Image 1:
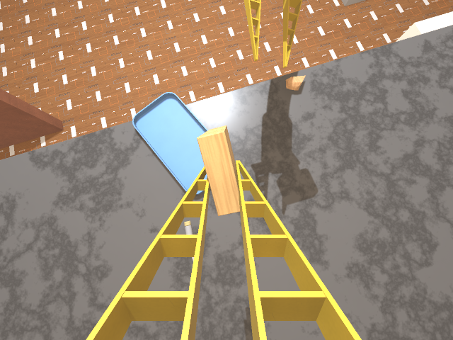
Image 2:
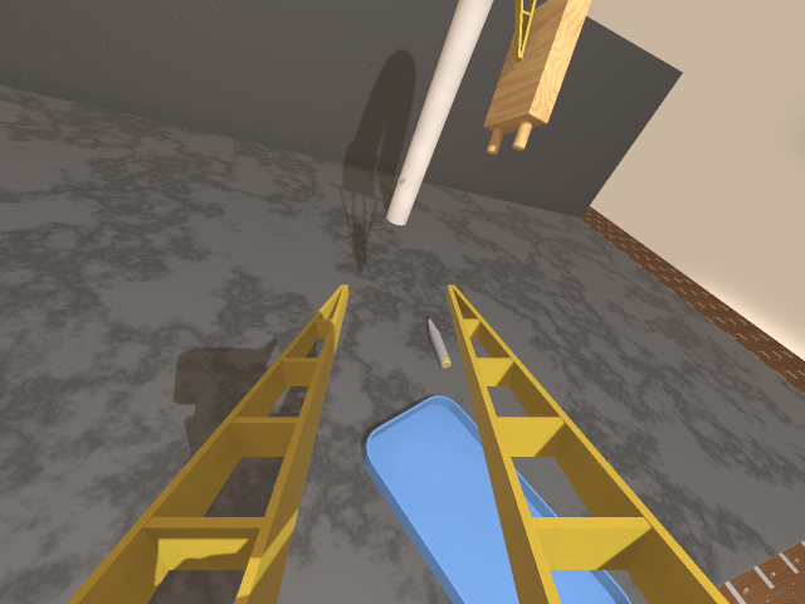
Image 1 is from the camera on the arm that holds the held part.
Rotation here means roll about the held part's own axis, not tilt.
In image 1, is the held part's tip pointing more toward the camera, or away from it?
Away
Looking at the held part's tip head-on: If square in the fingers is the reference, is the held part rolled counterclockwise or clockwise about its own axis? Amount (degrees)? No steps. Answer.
Clockwise, 14°
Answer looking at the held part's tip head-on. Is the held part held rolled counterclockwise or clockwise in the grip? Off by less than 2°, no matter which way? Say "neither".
Clockwise
